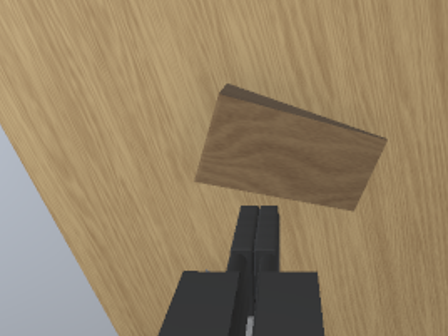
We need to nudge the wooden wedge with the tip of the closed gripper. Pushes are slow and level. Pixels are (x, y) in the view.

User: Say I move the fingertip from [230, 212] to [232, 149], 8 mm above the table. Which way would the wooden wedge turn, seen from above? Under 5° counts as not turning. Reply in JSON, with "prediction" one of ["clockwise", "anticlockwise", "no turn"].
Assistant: {"prediction": "clockwise"}
